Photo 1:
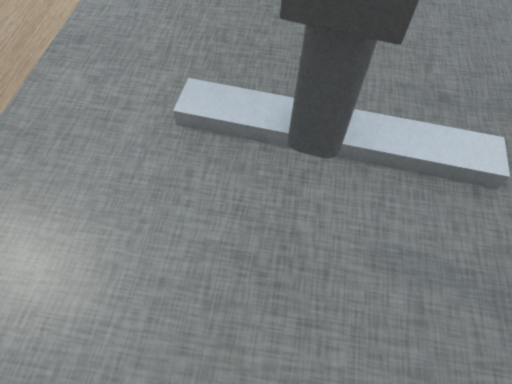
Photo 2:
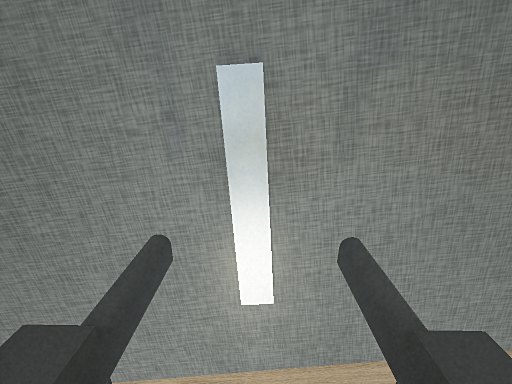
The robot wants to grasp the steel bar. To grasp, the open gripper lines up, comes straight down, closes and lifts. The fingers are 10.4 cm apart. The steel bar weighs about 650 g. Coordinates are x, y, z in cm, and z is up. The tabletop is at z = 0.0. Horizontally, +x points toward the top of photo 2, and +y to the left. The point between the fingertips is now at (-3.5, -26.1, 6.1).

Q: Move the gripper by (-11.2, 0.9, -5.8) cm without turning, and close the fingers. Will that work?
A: No

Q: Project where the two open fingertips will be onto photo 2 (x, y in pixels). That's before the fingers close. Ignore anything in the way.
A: (196, 310) and (298, 312)

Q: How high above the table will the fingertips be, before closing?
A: 0.3 cm
